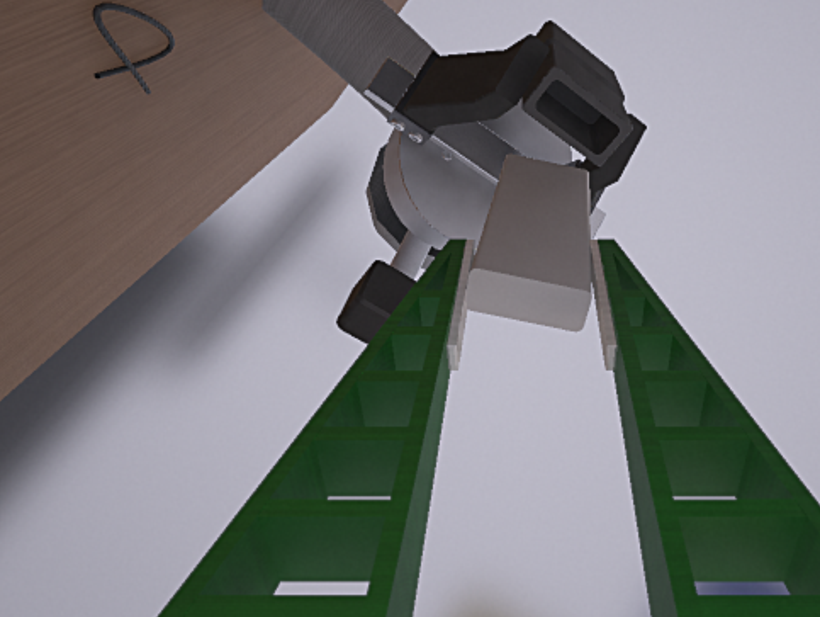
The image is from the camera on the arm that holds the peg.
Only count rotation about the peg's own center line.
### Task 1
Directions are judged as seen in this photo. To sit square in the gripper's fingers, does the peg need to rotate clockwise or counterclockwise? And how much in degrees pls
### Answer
Counterclockwise, 11 deg
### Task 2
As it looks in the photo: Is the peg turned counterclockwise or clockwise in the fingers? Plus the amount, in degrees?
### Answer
Clockwise, 11 deg
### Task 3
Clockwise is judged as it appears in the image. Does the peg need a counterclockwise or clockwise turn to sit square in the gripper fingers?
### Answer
Counterclockwise
